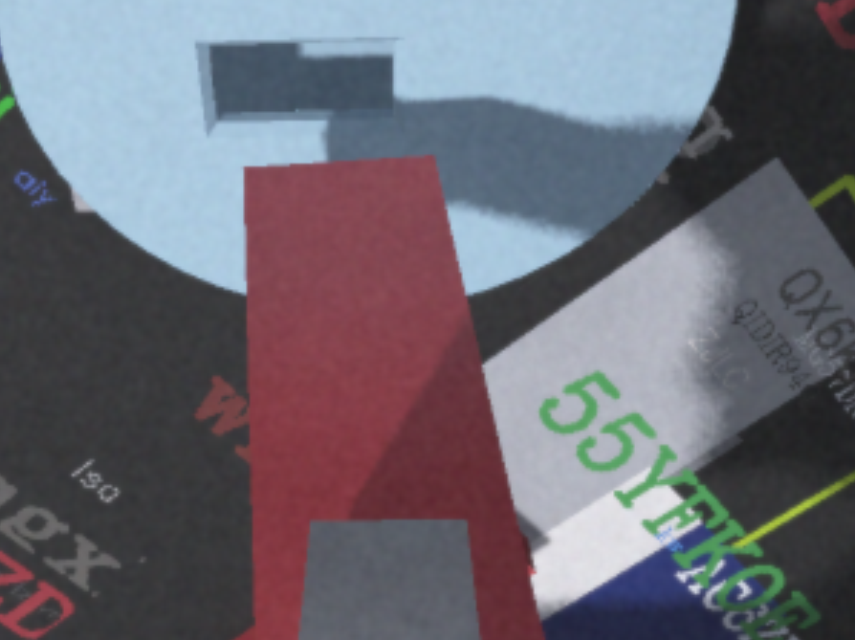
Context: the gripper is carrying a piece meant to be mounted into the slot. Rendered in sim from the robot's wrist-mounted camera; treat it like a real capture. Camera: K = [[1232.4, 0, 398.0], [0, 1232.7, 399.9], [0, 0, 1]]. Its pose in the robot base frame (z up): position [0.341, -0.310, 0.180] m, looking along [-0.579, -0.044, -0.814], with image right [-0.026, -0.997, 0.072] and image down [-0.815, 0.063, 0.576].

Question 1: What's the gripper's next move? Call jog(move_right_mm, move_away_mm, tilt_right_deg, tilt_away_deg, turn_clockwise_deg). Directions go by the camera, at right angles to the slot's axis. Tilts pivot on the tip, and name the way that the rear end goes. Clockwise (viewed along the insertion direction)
jog(-3.6, -2.3, -2, 5, 1)
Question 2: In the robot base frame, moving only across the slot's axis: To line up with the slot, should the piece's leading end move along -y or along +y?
+y
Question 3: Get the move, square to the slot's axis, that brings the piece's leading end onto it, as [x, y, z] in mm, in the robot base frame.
[2.3, 3.6, 0.5]
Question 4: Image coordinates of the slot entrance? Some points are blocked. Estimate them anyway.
[304, 89]
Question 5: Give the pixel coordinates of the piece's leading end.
[340, 198]
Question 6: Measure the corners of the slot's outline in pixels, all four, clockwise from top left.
[207, 51], [396, 47], [394, 124], [216, 129]
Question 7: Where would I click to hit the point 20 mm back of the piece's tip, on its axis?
[355, 313]
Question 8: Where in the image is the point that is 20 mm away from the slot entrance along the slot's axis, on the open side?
[307, 197]
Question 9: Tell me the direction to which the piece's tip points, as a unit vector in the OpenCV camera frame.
[-0.10, -0.69, 0.72]
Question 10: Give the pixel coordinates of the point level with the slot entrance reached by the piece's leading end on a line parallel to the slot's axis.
[335, 104]
